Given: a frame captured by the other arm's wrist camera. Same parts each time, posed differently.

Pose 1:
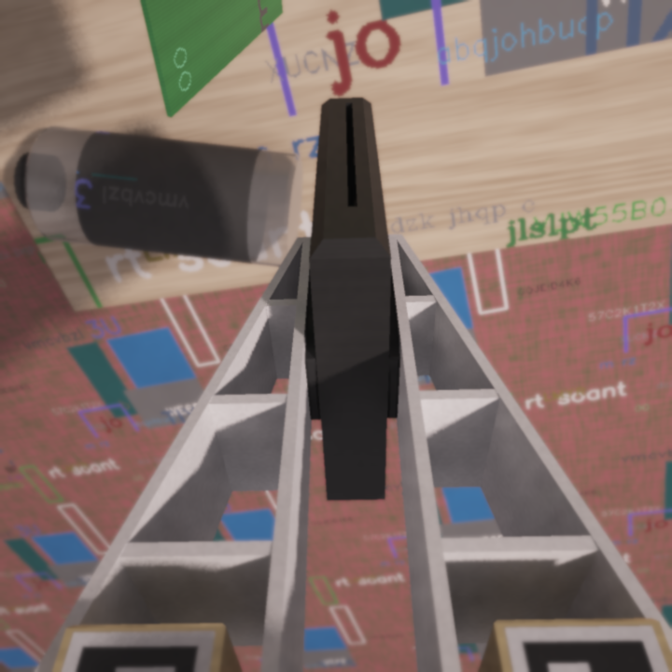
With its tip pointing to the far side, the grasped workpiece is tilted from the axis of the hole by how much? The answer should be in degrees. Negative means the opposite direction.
5.3

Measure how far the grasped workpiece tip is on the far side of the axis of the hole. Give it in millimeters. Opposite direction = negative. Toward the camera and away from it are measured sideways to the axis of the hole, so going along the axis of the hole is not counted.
4
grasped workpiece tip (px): (234, 57)
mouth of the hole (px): (350, 145)
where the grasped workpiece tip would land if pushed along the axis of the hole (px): (246, 145)
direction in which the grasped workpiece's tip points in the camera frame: [0.04, 0.72, 0.69]

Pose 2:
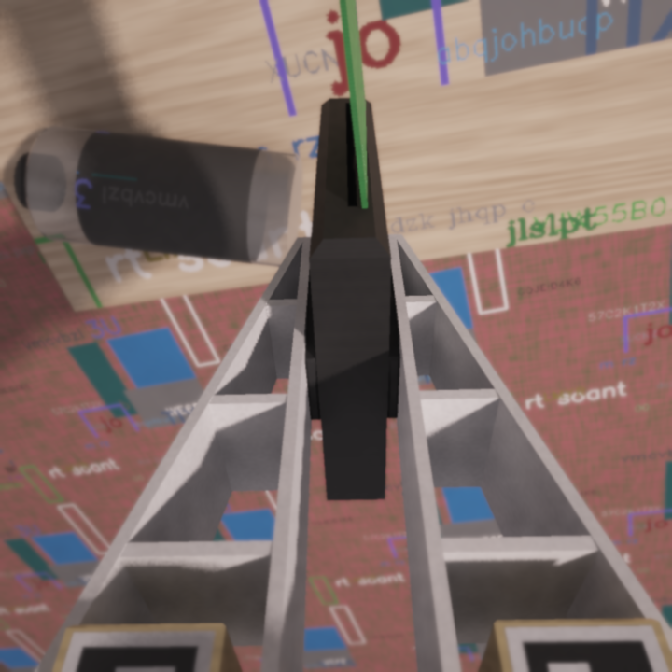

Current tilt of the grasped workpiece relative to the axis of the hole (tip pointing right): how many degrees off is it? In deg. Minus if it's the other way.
5.3

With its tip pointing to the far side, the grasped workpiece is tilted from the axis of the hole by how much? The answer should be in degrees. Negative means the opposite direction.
0.9

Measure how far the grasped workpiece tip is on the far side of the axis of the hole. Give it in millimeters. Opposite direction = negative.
-2
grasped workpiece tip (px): (364, 145)
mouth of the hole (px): (350, 145)
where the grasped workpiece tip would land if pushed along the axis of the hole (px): (364, 148)
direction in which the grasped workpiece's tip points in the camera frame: [0.13, 0.77, 0.63]

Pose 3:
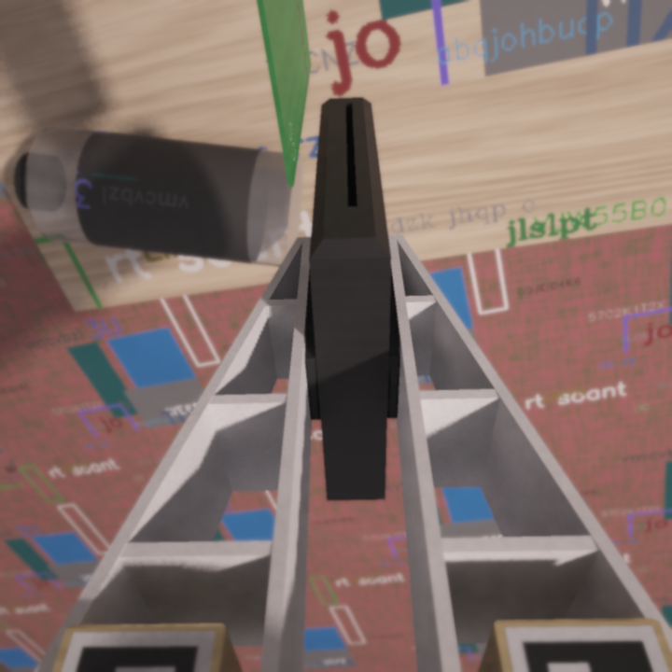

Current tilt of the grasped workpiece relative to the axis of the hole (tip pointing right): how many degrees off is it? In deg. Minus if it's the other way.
3.8

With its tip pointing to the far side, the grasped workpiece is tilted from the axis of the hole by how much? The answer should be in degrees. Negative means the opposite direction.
5.7

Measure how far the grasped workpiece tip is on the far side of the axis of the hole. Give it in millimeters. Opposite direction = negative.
3
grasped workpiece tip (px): (301, 117)
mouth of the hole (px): (350, 145)
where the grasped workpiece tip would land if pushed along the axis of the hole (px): (303, 143)
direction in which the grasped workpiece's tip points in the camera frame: [0.10, 0.71, 0.69]

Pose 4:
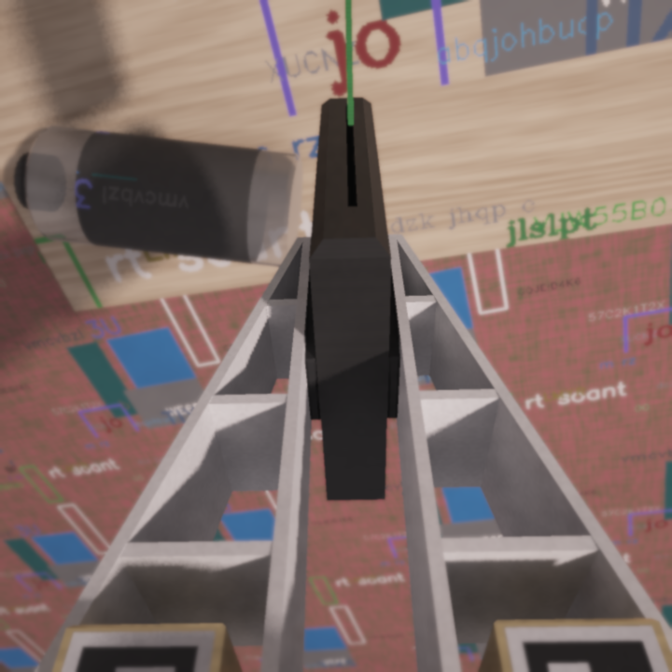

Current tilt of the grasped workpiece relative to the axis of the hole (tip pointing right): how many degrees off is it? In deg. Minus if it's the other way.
0.0

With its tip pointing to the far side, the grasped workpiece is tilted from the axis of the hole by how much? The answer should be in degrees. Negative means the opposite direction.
0.0

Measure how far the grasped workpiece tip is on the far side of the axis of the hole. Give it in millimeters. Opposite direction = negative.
0
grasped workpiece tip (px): (349, 76)
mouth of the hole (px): (350, 145)
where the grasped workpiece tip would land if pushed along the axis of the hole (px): (350, 145)
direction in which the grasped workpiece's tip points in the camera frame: [0.04, 0.78, 0.62]

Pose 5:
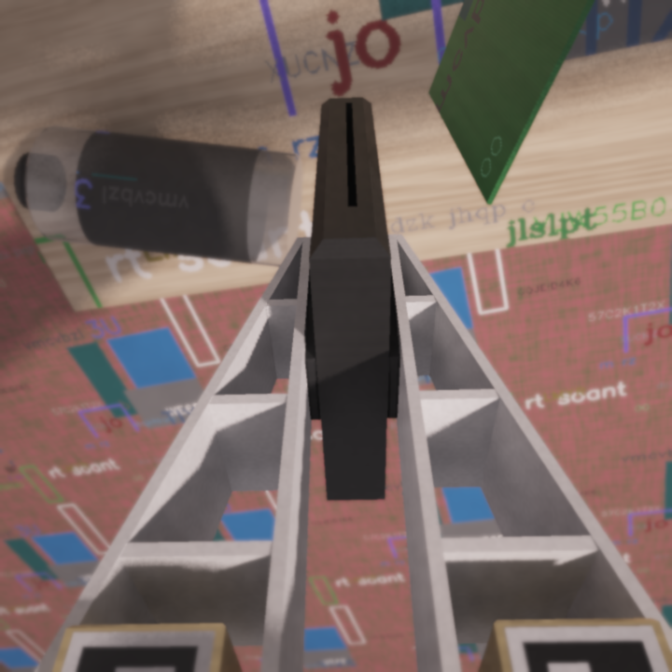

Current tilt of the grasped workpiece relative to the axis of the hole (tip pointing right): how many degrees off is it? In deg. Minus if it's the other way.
-19.0

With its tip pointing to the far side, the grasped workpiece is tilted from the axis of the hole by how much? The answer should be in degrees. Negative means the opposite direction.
-2.2

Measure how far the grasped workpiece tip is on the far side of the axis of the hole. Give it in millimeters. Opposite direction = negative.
-6
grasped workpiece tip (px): (453, 139)
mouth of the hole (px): (350, 145)
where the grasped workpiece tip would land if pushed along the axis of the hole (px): (452, 158)
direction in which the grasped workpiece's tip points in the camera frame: [-0.29, 0.75, 0.59]

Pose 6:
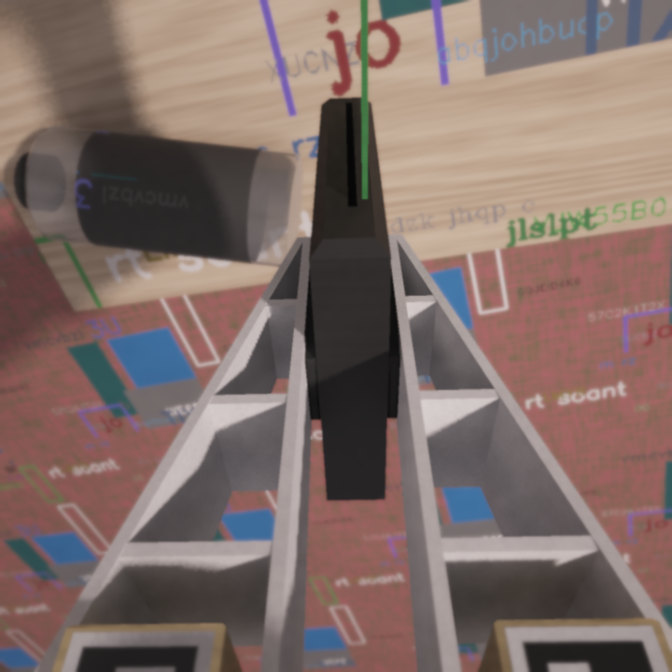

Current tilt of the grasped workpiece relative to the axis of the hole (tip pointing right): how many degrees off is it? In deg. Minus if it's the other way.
0.0

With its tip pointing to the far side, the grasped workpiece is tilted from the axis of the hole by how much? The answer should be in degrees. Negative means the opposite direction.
0.0

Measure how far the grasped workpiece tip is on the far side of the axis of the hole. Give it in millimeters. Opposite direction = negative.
0
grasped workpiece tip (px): (365, 139)
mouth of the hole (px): (350, 145)
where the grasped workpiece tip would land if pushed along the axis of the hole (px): (365, 145)
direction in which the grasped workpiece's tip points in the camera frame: [0.04, 0.78, 0.62]

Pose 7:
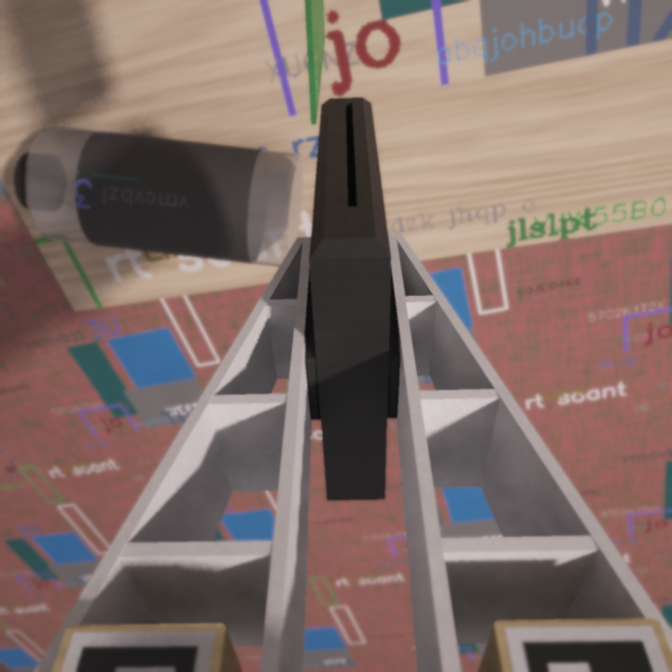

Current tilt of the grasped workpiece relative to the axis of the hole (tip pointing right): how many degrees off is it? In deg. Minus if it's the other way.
-0.6

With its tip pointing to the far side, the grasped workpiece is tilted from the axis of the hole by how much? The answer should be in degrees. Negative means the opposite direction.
0.3
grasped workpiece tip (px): (319, 74)
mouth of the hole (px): (350, 145)
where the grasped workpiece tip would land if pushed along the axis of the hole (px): (322, 146)
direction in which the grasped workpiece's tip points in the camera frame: [0.03, 0.78, 0.62]

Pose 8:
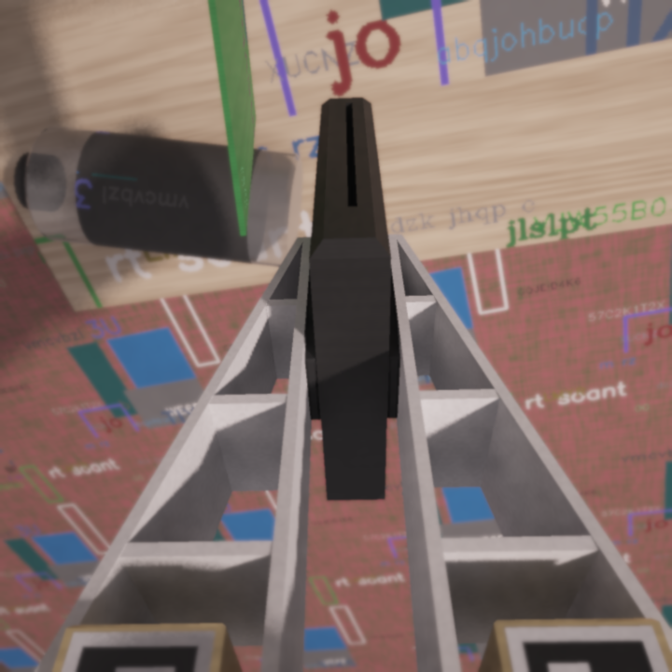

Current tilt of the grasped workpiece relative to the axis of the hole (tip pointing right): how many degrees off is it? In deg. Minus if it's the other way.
-0.5

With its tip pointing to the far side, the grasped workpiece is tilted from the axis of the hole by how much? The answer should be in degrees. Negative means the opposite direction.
0.0

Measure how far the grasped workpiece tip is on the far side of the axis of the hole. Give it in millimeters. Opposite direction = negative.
-9
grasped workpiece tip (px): (249, 166)
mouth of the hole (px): (350, 145)
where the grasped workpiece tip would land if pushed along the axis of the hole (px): (250, 170)
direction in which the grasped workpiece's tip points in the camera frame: [0.03, 0.78, 0.62]
